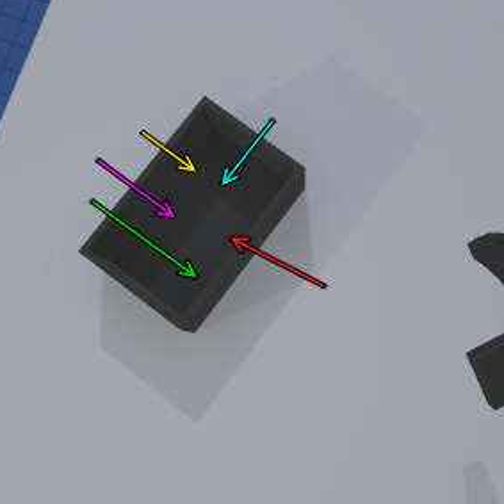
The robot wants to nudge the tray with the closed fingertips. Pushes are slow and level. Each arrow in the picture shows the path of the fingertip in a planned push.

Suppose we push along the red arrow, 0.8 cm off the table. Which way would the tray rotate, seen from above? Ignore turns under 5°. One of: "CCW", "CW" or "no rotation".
no rotation

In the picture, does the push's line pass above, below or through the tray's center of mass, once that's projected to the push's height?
Through it

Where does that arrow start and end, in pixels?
From (324, 286) to (232, 238)
